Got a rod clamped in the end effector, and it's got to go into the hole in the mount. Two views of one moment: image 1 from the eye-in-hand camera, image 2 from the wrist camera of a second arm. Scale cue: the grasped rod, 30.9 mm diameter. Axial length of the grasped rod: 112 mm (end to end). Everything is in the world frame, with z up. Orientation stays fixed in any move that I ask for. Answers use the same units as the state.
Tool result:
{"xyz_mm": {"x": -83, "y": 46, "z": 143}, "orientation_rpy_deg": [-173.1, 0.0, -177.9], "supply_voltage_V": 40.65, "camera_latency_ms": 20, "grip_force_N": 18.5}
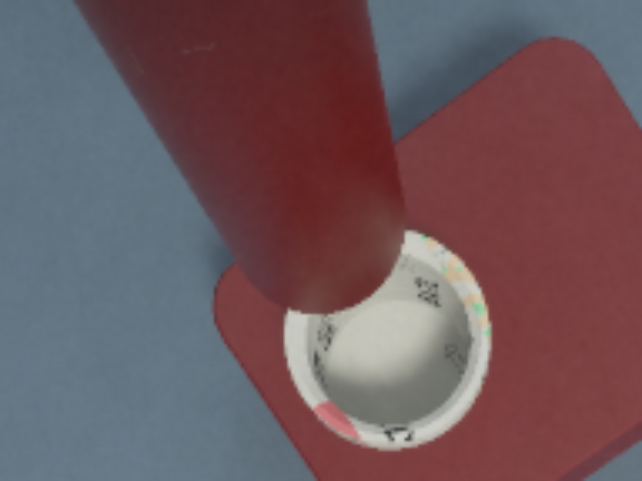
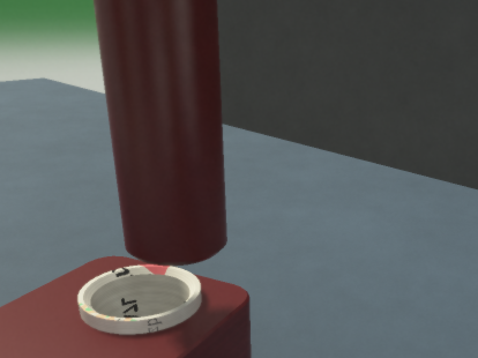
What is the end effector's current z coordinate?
143 mm
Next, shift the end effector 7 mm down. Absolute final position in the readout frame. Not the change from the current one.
{"x": -83, "y": 46, "z": 136}
